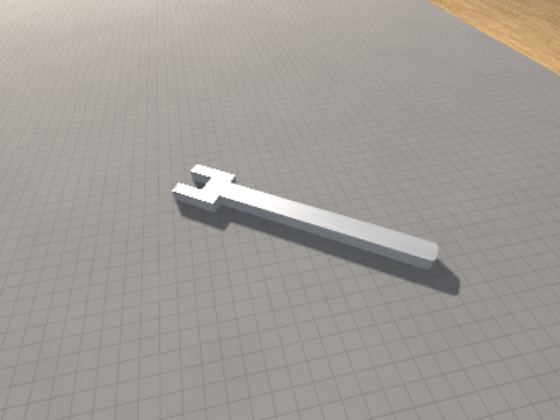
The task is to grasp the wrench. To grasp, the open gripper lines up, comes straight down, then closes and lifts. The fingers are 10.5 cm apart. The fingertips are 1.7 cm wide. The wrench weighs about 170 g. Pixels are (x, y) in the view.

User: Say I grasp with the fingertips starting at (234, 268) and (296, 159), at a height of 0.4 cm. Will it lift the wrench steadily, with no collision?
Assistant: Yes
